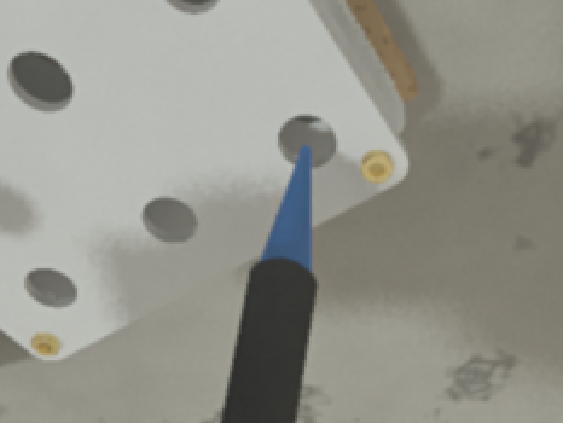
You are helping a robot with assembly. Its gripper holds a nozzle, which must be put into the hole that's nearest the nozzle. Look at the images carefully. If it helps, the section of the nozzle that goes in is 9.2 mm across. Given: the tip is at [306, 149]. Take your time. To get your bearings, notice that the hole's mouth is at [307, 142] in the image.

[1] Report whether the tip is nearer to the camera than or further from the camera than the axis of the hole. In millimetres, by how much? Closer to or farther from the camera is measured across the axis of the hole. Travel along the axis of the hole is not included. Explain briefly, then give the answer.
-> Tip at [306, 149], hole at [307, 142]
Gap along the axis ≈ 5.7 mm
Pushed straight in, it lands at [307, 130]
Its miss has a component of 11.4 px nearer to the camera
Scale that way ≈ 5.09 px/mm
Offset = 11.4 / 5.09 = 2.2 mm
So: nearer, 2.2 mm
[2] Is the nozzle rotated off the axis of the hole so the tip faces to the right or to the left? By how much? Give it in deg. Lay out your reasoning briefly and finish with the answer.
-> Tip at [306, 149]
50 mm back along its center line: [263, 395]
If it were straight, that would be at [296, 352]
The difference has a component of 32.1 px to the left
At about 6.73 px/mm, that's 32.1 / 6.73 = 4.8 mm
Its back end leans asin(4.8 / 50) = 6° that way, so its tip points to the right
So: right, 6 degrees
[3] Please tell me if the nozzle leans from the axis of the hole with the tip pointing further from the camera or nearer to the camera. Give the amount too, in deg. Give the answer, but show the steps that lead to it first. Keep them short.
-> Tip at [306, 149]
50 mm back along its center line: [263, 395]
If it were straight, that would be at [296, 352]
The difference has a component of 52.7 px further from the camera
At about 4.69 px/mm, that's 52.7 / 4.69 = 11.2 mm
Its back end leans asin(11.2 / 50) = 13° that way, so its tip points nearer to the camera
So: nearer, 13 degrees
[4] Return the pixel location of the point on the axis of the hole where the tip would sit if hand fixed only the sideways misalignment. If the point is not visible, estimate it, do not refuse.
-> [306, 161]
